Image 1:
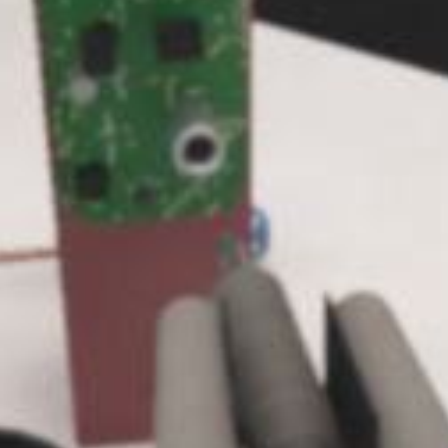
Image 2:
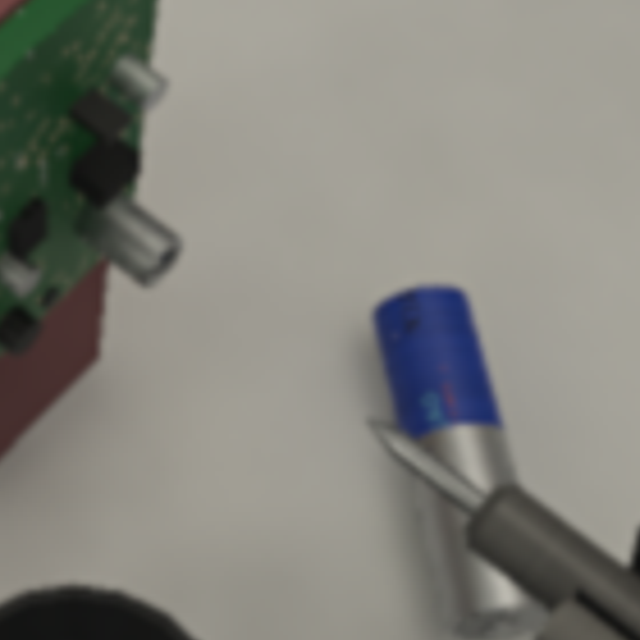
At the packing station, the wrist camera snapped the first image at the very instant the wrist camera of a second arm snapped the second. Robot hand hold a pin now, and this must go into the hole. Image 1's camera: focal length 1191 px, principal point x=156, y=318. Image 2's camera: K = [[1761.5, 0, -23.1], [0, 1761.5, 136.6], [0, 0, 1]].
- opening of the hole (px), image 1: x=199, y=152
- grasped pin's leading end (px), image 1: x=224, y=233
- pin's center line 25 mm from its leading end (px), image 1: x=248, y=307
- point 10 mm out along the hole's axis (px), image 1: x=206, y=172
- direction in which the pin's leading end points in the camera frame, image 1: [-0.10, -0.51, 0.85]
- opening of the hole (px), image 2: x=164, y=264
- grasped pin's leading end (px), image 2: x=366, y=418
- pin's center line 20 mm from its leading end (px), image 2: x=471, y=500
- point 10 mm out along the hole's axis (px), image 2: x=210, y=300
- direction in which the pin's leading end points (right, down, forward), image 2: [-0.73, -0.57, 0.38]
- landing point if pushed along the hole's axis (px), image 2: x=161, y=260
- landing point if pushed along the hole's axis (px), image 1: x=193, y=137
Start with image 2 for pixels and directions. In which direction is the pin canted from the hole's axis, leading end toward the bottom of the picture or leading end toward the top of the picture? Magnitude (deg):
0°
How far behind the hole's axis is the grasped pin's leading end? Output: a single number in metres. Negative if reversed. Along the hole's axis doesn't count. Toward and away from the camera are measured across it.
-0.003
